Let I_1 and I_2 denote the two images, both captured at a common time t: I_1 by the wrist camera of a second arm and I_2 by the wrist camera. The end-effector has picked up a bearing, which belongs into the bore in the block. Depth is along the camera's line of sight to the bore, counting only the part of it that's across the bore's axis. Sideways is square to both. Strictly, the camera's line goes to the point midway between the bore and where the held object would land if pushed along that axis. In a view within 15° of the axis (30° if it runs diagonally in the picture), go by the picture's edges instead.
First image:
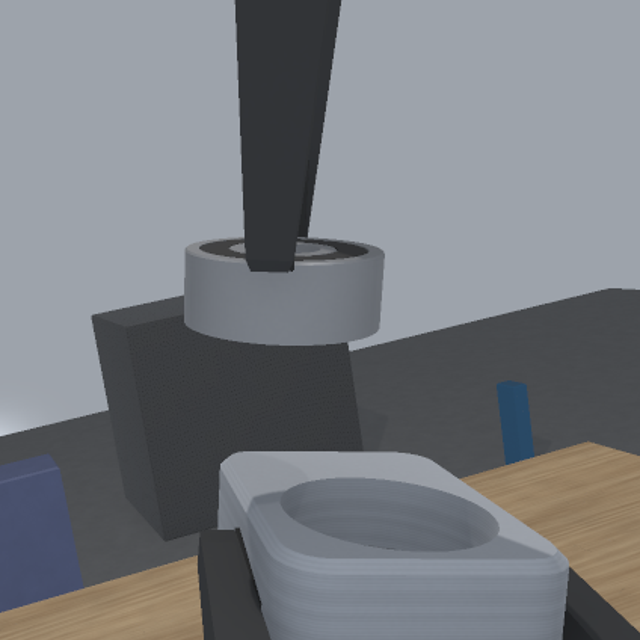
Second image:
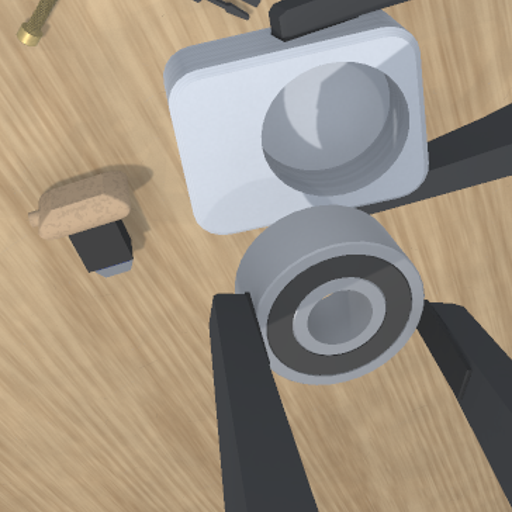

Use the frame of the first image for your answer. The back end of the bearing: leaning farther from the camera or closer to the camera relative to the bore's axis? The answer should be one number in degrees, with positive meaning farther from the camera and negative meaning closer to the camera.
-6
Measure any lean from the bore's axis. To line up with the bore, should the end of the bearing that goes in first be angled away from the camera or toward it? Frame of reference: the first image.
toward
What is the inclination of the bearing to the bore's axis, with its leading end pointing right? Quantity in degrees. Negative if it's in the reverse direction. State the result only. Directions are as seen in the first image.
0
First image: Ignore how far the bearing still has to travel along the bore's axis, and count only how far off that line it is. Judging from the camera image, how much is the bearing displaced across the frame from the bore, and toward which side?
17.2 mm toward the left
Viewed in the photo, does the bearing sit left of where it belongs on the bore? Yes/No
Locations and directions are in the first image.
Yes
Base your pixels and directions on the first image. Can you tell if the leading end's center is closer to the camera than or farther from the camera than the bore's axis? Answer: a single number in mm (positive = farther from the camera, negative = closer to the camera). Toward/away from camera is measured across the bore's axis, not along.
+8.0
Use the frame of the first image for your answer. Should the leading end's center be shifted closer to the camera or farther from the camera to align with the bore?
Closer
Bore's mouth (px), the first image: (385, 510)
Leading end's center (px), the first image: (279, 321)
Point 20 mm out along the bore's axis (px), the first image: (394, 377)
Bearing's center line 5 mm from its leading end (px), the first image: (280, 290)
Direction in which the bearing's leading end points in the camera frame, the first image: [0.01, 0.97, 0.24]
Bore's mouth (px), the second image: (335, 131)
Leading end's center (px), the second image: (315, 276)
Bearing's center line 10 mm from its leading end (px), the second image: (336, 311)
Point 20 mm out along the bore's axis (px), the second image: (366, 178)
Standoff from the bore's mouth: 26.4 mm
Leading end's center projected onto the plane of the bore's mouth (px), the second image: (283, 202)
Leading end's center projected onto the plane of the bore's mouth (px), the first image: (271, 481)
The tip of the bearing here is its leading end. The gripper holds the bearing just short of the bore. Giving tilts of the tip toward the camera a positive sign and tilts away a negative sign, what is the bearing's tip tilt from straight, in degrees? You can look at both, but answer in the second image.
+3°
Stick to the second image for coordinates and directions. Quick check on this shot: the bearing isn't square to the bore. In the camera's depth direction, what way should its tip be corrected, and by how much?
Away from the camera, 3°
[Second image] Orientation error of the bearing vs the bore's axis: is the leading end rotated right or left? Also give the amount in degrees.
5 degrees left
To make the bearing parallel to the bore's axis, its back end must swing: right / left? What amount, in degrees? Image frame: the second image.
5 degrees left
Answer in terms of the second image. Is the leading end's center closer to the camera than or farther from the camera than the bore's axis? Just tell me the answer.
Farther
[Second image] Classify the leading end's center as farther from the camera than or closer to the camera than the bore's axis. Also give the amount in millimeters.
9.8 mm farther
